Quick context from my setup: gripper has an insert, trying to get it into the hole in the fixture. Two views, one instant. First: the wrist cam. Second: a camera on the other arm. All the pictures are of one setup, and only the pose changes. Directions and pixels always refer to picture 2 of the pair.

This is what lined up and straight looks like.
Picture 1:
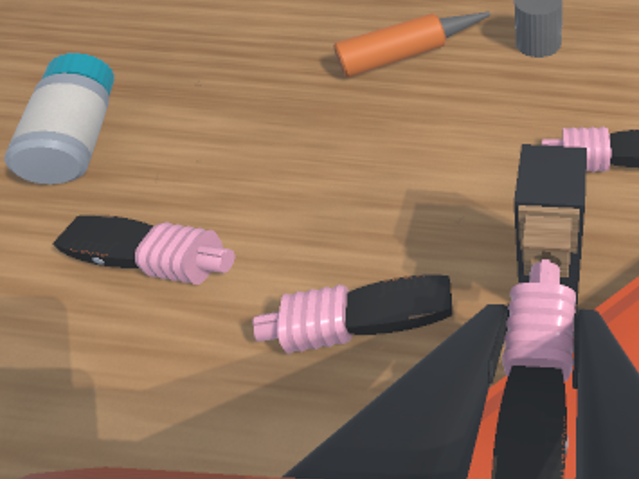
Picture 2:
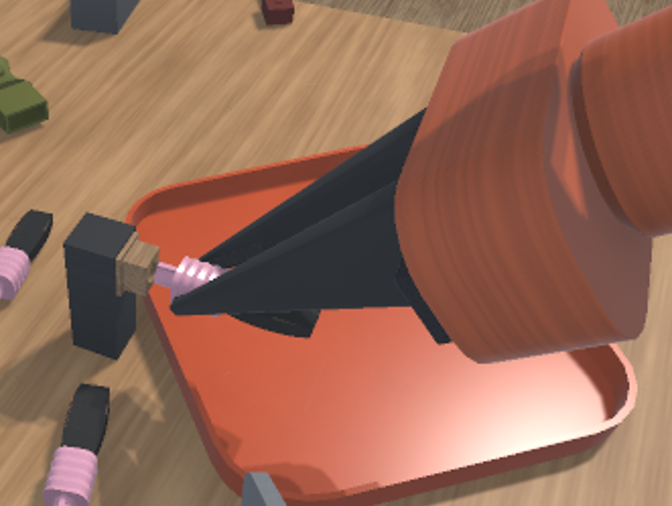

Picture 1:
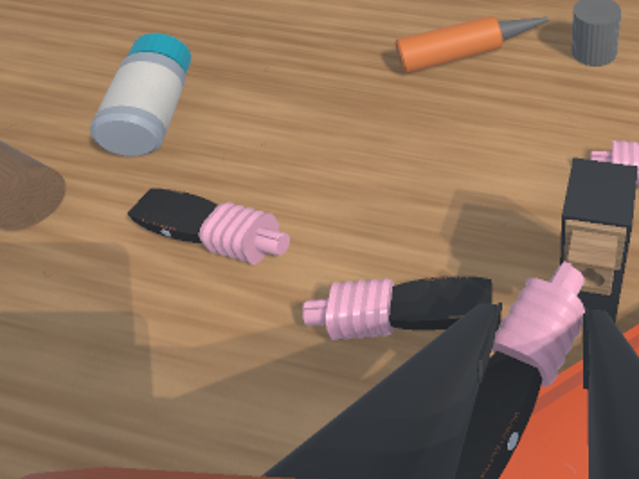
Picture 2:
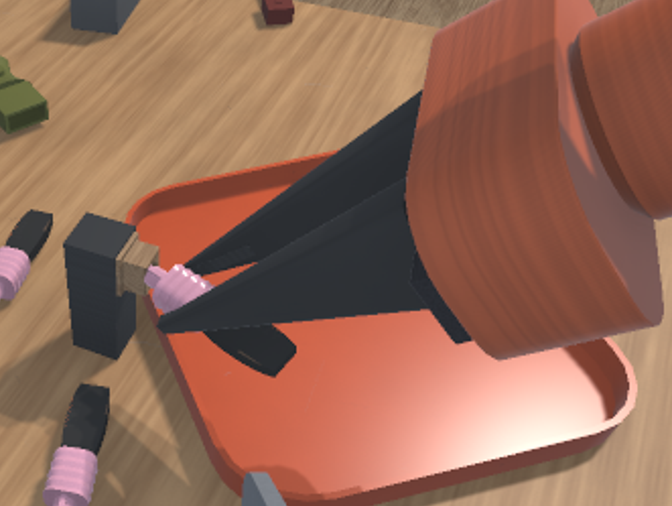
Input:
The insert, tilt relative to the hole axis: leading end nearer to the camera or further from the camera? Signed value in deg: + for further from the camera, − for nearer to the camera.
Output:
+13
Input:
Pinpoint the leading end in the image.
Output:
x=151, y=274

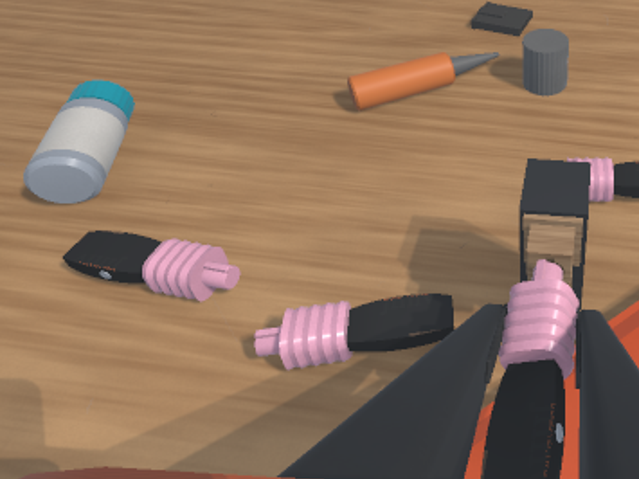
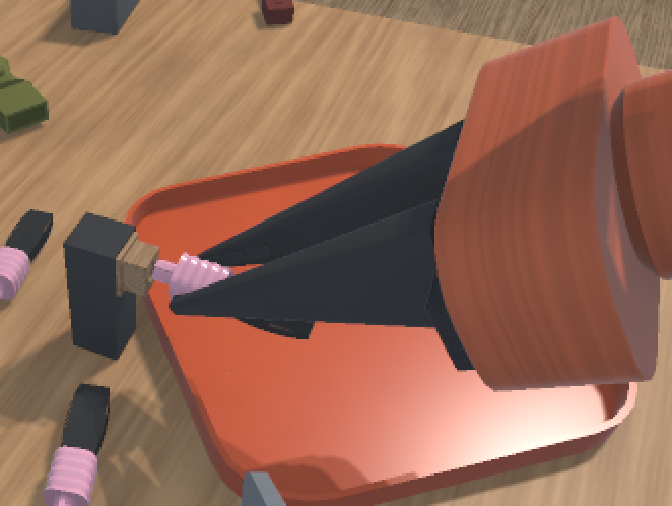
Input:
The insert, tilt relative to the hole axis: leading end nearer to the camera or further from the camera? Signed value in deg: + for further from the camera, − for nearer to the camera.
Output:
0
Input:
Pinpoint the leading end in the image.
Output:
x=156, y=269

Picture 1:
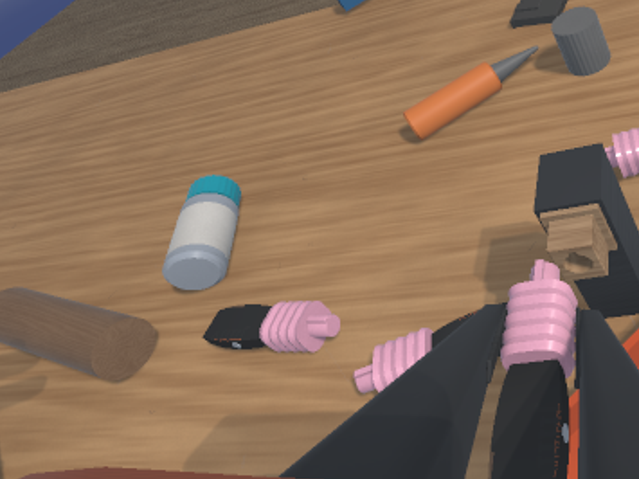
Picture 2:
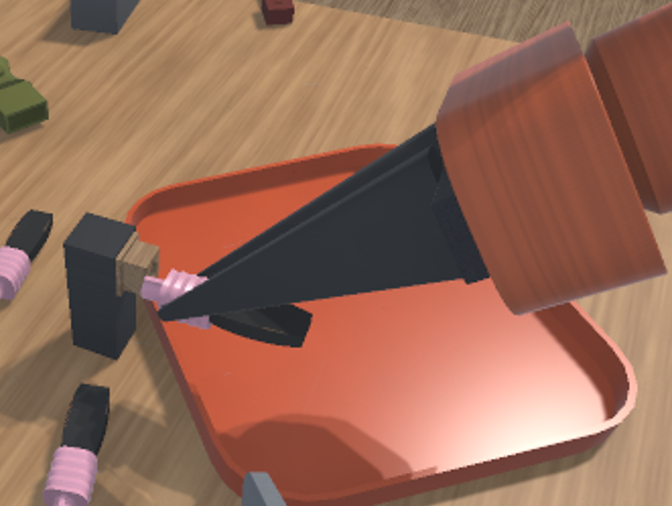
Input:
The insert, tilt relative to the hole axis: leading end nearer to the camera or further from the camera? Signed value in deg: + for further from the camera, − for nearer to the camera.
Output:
+1
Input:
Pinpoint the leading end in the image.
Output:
x=145, y=287

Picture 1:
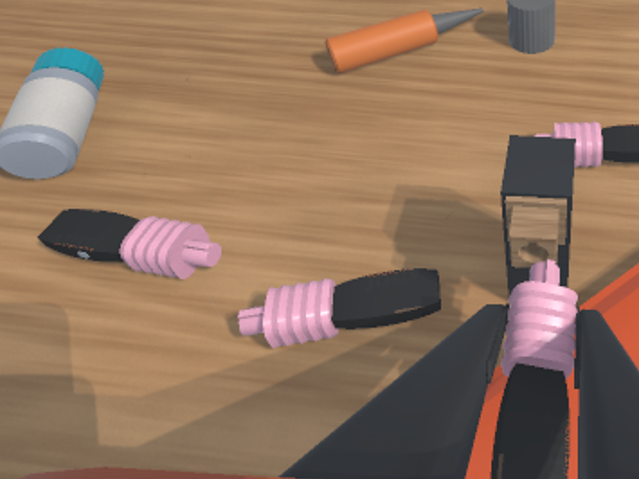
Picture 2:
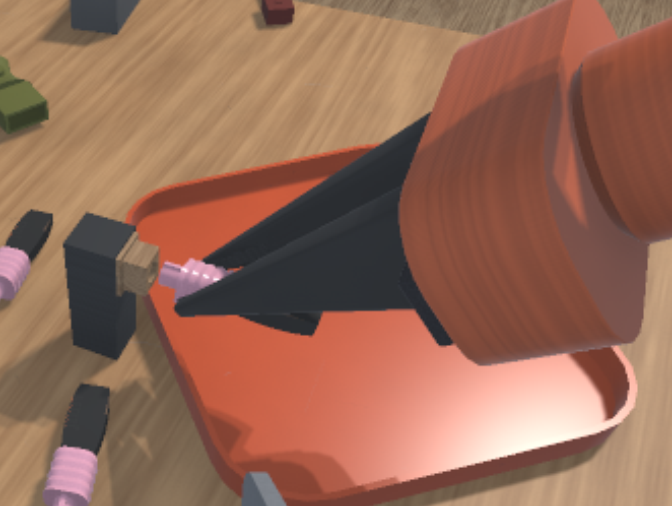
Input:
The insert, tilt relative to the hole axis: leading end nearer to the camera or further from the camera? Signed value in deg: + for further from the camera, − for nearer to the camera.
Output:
-1
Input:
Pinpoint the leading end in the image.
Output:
x=162, y=274
